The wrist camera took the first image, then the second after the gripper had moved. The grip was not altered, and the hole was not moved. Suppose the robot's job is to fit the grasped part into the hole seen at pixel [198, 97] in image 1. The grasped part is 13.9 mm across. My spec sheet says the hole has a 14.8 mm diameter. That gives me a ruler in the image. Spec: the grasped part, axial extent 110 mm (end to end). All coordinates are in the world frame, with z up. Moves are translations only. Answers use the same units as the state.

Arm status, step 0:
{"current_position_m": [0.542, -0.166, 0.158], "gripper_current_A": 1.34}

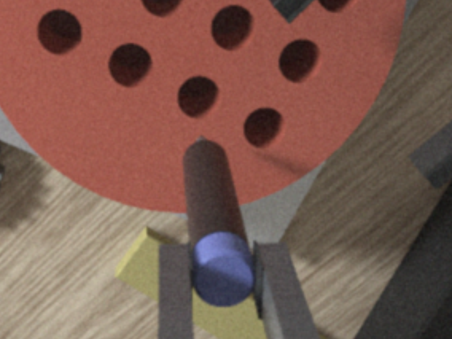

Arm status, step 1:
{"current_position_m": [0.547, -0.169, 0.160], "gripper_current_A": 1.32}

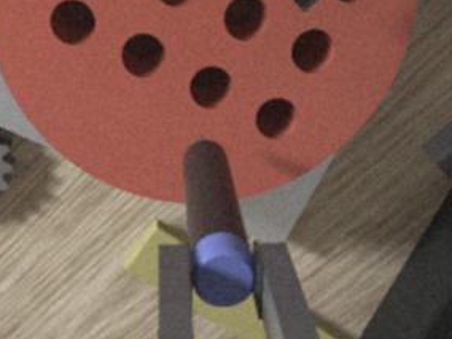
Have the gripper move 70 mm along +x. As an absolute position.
[0.617, -0.169, 0.160]
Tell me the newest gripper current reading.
1.32 A
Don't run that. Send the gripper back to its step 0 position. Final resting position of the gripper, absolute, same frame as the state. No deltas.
[0.542, -0.166, 0.158]
